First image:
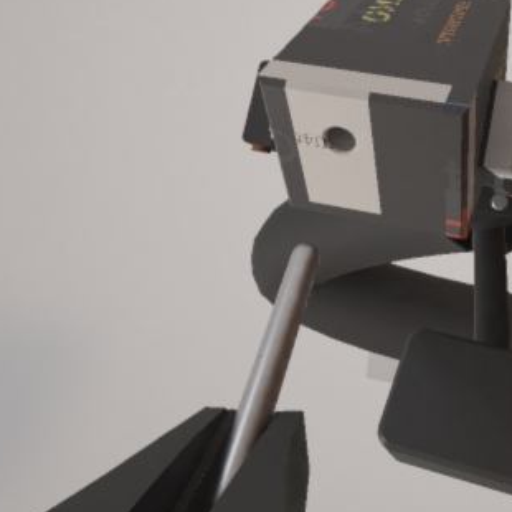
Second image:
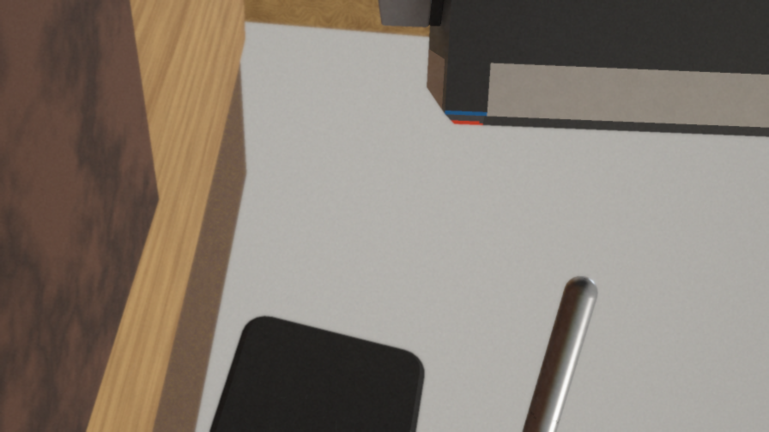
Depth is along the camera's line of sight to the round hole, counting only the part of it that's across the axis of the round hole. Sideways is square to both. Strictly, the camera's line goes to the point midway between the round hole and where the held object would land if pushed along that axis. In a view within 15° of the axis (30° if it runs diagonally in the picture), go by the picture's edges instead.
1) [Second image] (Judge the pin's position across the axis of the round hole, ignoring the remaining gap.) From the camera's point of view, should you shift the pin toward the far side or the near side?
The far side
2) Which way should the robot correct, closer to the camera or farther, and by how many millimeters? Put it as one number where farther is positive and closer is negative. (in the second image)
+4.4 mm
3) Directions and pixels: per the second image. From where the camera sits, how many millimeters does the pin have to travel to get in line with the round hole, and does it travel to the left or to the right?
1.9 mm, to the right
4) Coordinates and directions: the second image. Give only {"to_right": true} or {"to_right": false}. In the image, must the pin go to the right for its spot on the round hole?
{"to_right": true}
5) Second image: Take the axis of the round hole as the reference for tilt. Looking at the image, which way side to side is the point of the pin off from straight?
Right
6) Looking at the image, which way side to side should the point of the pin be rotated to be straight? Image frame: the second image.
Left
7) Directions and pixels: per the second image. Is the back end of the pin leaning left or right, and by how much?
Left, 10°
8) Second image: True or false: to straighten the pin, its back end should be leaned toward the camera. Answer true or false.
false
